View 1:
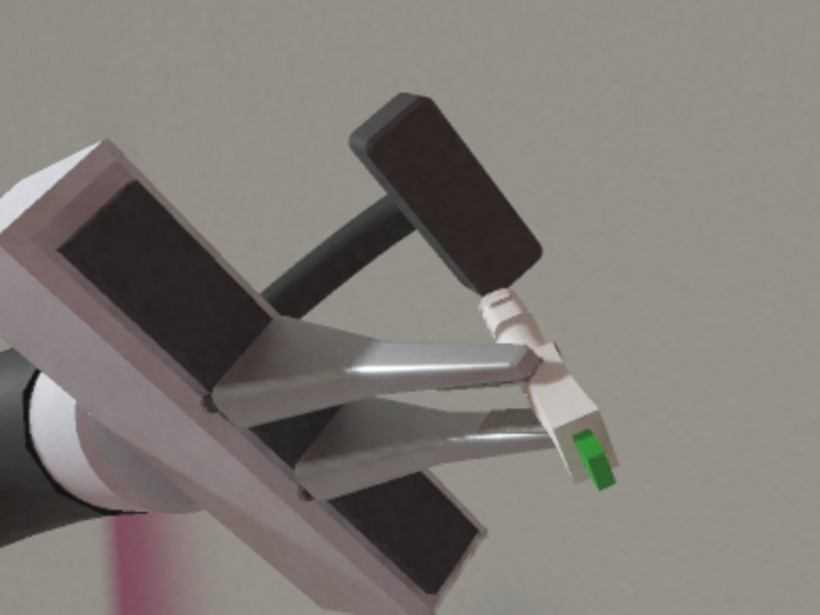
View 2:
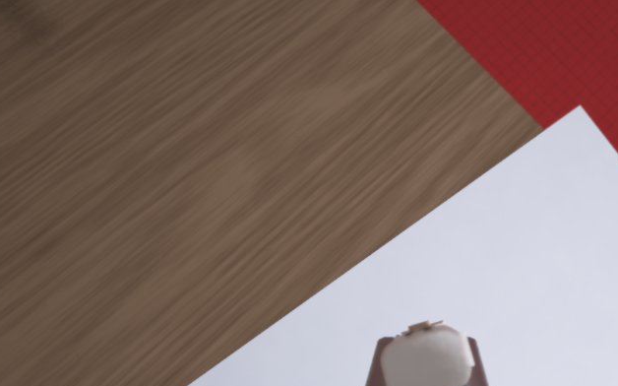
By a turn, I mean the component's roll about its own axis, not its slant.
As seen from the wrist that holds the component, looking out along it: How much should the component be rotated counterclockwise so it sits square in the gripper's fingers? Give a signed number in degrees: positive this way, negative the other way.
-16
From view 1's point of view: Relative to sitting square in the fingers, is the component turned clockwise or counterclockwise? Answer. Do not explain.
clockwise
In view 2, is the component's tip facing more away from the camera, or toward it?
away
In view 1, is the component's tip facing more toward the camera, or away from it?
toward
